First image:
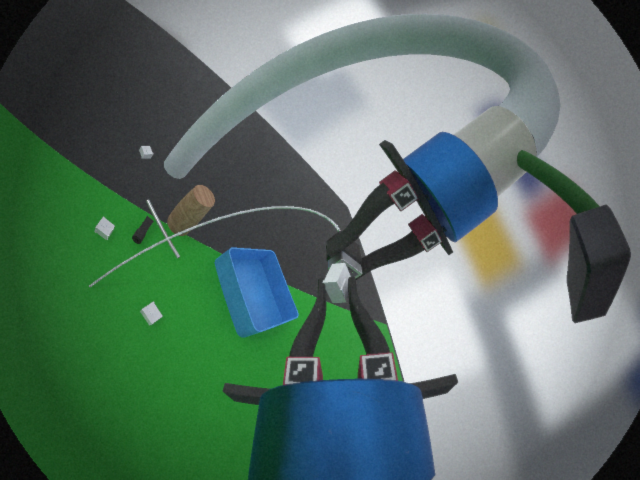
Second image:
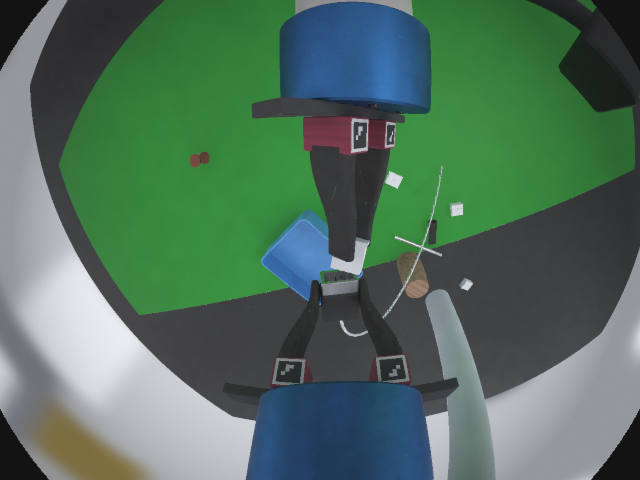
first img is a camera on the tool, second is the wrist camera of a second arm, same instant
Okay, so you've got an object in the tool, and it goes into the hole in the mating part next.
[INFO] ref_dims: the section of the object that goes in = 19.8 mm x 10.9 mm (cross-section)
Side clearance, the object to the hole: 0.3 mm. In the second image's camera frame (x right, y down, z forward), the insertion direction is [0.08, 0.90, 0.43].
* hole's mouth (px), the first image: (345, 271)
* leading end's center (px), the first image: (342, 272)
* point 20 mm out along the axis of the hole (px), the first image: (346, 290)
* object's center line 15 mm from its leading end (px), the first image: (337, 286)
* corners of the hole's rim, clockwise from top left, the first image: (331, 269), (342, 261), (358, 274), (348, 280)
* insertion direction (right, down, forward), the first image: [0.03, -0.62, 0.79]
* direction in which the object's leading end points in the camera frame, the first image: [0.34, -0.55, 0.76]
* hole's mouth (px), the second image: (338, 275)
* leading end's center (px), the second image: (346, 269)
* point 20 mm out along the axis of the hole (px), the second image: (337, 250)
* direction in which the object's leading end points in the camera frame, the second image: [-0.17, 0.96, 0.24]
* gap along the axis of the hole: 6 mm
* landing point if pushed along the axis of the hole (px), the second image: (346, 276)
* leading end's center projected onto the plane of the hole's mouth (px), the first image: (342, 267)
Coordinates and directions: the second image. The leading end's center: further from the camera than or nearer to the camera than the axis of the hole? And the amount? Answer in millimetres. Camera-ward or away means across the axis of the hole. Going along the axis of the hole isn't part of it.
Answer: nearer, 1 mm
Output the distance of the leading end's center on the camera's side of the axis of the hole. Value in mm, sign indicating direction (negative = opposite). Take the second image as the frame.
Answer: 1
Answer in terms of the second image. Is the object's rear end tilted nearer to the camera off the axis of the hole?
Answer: no
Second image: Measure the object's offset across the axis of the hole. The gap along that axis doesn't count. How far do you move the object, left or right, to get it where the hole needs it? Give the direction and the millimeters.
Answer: 5 mm left
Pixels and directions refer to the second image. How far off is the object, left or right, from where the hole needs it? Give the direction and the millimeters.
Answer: 5 mm right
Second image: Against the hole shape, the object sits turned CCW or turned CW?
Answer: CW
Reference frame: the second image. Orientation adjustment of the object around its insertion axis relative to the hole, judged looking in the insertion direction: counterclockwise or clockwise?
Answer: counterclockwise
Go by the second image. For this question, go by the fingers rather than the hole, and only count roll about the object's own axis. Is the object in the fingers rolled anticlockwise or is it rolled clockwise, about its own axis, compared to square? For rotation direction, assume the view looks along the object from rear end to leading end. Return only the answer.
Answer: anticlockwise
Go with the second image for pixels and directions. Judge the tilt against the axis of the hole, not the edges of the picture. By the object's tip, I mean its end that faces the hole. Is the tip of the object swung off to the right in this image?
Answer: No.
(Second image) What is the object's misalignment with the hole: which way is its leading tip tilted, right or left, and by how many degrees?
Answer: Left, 13 degrees
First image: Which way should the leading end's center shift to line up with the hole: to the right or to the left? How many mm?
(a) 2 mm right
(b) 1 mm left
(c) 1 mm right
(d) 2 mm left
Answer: a
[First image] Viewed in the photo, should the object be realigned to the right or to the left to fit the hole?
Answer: Right
